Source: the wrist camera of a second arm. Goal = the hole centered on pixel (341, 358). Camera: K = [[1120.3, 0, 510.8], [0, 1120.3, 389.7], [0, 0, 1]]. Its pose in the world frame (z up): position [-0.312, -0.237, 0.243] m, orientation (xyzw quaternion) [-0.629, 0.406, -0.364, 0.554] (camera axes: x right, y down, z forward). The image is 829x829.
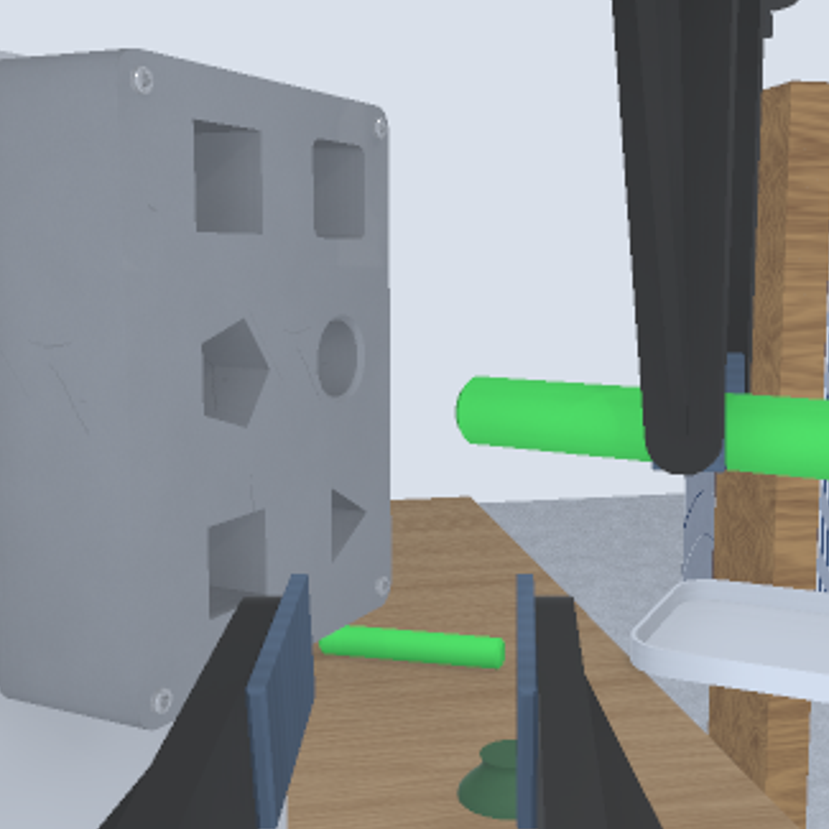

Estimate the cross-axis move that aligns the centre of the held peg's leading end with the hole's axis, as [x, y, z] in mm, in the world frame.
[-9.3, 0.0, 11.2]

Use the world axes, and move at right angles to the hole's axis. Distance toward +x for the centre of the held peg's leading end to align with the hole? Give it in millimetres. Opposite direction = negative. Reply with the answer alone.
-9.3

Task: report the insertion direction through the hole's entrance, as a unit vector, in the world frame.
[0.00, 1.00, 0.00]

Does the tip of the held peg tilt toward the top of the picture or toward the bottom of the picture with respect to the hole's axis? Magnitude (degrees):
up, 1 degree

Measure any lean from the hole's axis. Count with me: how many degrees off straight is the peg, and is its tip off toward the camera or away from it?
5 degrees, away from the camera.

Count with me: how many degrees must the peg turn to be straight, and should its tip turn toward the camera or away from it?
5 degrees, toward the camera.

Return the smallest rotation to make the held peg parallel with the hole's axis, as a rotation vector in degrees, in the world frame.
[0, 0, 5]

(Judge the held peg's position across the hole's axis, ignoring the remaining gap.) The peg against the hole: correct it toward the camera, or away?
toward the camera

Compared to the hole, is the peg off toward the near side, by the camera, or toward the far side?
Toward the far side, 10.7 mm.
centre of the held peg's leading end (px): (468, 409)
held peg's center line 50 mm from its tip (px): (673, 426)
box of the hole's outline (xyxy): [320, 320, 362, 397]
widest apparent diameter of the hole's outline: 77 px
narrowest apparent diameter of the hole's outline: 41 px
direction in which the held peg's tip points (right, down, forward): [-0.87, -0.06, 0.48]
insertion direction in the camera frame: [-0.91, -0.06, 0.40]
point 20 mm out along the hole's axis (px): (417, 362)
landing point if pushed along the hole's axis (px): (363, 402)
